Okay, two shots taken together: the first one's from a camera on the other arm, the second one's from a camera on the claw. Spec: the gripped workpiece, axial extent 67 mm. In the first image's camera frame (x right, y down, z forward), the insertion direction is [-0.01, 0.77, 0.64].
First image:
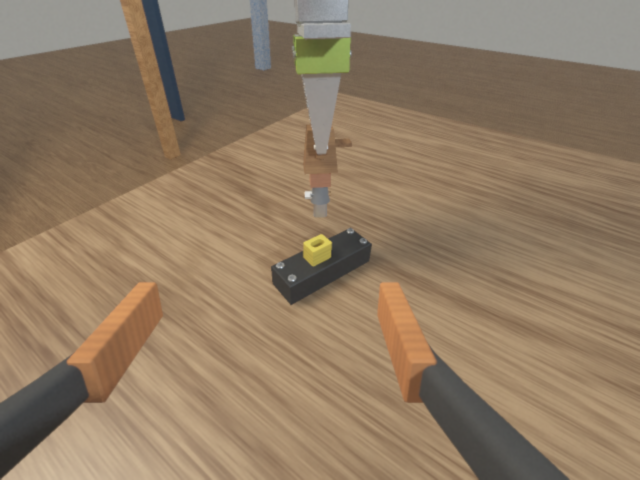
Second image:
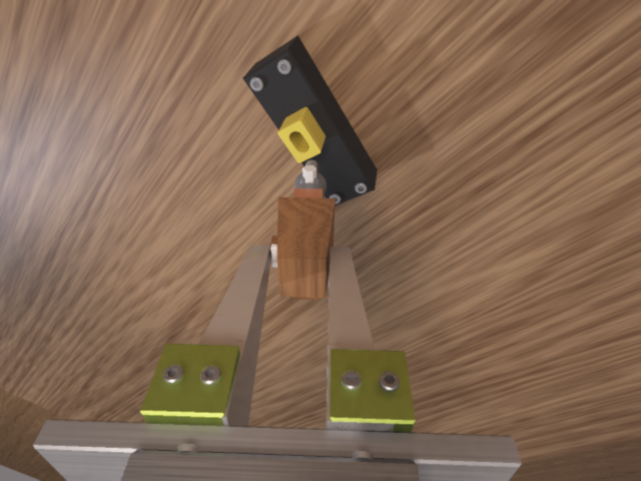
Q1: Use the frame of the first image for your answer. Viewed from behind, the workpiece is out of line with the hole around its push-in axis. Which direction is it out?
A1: Clockwise

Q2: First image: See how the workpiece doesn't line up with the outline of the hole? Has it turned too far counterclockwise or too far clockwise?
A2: clockwise

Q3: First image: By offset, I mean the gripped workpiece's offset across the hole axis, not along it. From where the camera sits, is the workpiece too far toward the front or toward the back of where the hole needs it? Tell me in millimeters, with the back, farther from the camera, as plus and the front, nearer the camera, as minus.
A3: +9.9 mm

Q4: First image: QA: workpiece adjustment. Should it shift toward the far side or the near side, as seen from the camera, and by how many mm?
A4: Near side, 9.9 mm

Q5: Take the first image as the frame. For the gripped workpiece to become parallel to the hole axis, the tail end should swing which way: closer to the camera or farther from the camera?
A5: closer

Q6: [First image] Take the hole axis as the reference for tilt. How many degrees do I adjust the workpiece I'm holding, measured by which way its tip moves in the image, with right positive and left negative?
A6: -2°

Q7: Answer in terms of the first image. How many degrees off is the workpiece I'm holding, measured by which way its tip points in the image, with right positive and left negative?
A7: 2°

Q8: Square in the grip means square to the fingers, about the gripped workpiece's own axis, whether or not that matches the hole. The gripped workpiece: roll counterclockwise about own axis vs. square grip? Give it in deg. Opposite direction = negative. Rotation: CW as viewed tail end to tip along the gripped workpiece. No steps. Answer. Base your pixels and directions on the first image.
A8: 0
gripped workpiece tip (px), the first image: (320, 215)
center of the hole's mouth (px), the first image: (317, 242)
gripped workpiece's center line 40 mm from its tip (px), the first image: (319, 166)
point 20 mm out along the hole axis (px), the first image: (318, 222)
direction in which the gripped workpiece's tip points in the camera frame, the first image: [0.02, 0.85, 0.53]
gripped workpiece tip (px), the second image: (311, 169)
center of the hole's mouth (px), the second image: (299, 142)
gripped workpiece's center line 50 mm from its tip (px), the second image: (305, 243)
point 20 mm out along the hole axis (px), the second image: (289, 164)
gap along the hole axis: 19.1 mm
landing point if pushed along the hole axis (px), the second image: (319, 148)
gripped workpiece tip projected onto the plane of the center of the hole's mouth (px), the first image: (319, 234)

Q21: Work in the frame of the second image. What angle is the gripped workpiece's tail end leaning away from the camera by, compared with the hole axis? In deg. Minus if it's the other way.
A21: -4

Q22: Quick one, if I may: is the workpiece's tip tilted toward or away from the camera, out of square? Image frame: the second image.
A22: Away
